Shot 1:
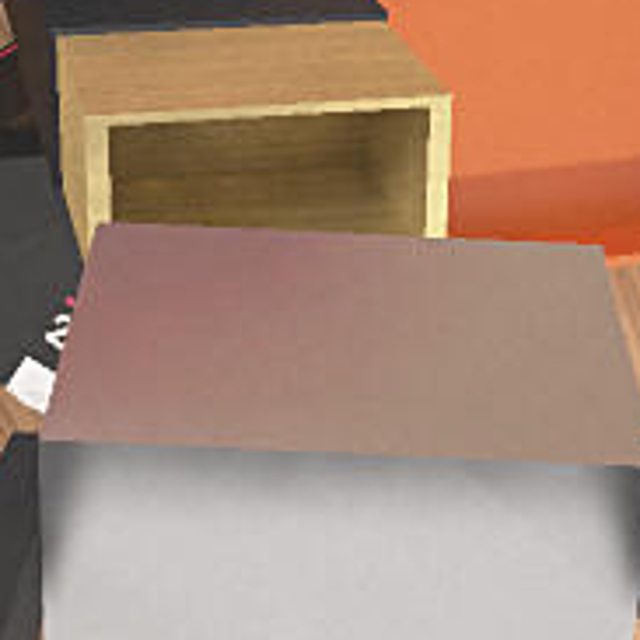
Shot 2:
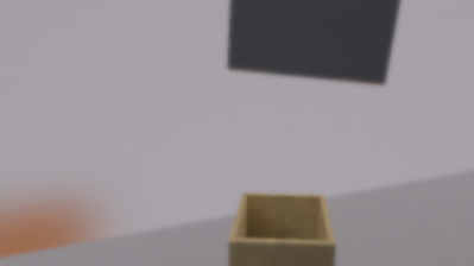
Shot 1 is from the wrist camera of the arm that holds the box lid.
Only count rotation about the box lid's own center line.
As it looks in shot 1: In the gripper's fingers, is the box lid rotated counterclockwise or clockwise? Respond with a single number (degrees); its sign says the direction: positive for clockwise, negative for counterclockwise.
2
